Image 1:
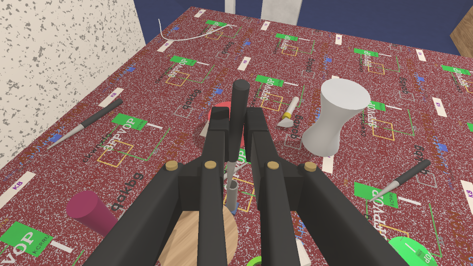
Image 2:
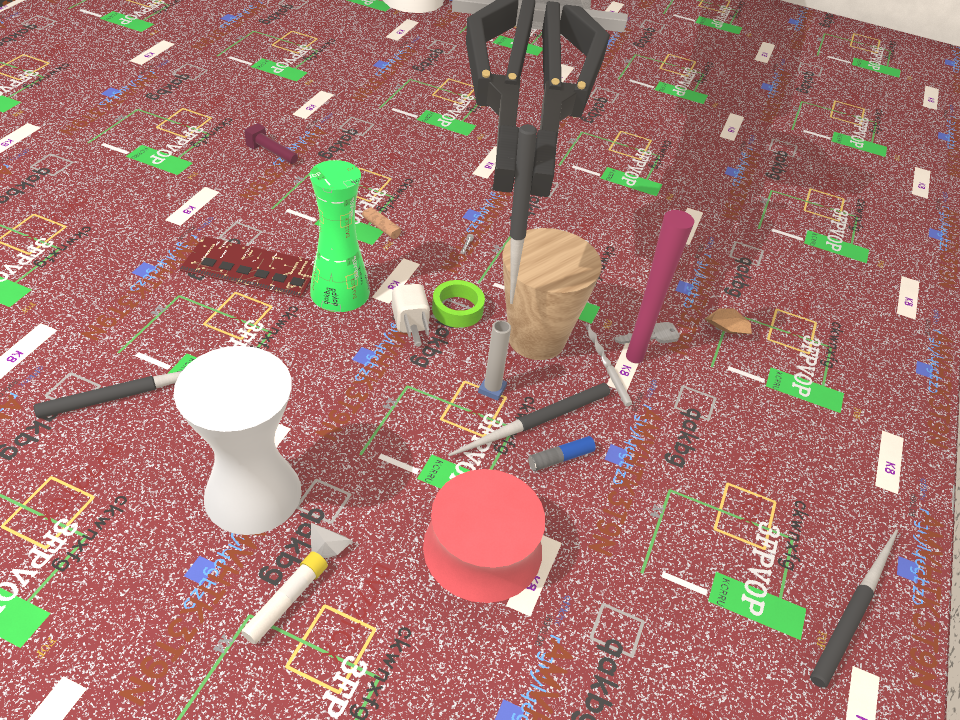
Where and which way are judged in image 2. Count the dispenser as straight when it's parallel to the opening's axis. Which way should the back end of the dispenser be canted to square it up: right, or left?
It should be canted right.
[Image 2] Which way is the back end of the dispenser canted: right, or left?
It's canted left.
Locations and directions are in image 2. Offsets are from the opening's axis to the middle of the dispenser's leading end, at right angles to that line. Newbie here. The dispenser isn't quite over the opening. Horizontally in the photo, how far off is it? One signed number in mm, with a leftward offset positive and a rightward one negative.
-3.7 mm
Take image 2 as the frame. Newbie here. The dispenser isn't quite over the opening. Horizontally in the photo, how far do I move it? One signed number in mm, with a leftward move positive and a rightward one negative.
+3.7 mm
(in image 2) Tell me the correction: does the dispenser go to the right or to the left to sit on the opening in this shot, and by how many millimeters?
To the left, 3.7 millimeters
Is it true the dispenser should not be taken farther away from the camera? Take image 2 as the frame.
Yes
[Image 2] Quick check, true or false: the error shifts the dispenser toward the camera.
False
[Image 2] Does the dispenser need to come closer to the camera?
Yes.
